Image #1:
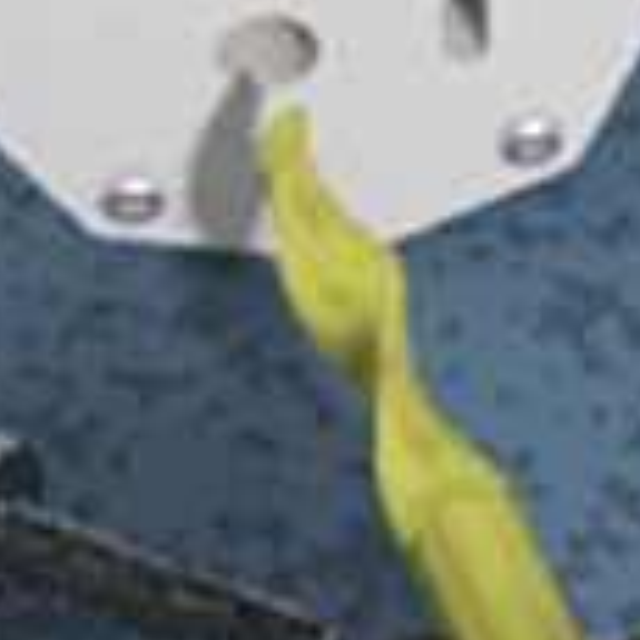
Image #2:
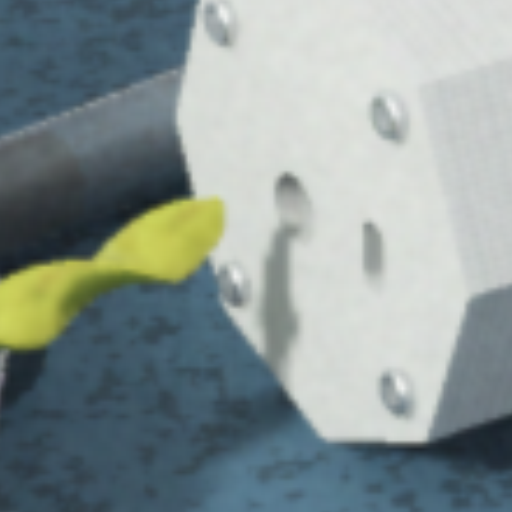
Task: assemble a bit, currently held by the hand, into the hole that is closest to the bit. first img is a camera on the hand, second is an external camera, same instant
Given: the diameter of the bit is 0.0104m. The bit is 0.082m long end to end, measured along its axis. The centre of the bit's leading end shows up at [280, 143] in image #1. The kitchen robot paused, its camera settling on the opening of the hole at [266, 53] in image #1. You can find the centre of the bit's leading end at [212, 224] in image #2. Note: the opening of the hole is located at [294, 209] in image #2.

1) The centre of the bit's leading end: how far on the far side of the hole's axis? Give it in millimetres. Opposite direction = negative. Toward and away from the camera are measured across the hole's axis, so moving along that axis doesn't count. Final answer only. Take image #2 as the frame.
-0.8
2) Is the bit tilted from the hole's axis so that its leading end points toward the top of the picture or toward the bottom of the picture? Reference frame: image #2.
up
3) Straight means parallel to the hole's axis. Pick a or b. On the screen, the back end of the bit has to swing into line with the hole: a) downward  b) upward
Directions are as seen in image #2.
b
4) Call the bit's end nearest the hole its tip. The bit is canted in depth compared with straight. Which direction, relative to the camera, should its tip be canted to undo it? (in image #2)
Toward the camera
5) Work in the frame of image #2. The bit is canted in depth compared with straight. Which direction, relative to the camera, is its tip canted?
Away from the camera
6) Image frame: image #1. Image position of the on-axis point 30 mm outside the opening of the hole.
[302, 289]
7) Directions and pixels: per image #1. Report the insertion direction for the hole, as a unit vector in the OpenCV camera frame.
[-0.19, -0.79, 0.59]
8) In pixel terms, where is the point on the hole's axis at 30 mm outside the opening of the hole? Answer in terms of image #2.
[110, 264]
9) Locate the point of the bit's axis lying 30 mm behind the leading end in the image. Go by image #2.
[52, 299]
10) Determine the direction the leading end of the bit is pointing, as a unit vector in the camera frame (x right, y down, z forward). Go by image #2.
[0.74, -0.35, 0.58]
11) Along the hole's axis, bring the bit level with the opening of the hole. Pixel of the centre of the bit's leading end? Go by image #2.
[294, 199]
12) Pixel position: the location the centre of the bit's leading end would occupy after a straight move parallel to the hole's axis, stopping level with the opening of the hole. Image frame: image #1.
[265, 43]
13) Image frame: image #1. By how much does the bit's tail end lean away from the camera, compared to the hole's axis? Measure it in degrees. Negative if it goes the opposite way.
0.7
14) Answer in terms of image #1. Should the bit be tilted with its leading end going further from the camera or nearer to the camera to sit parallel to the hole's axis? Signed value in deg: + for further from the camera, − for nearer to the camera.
0.7
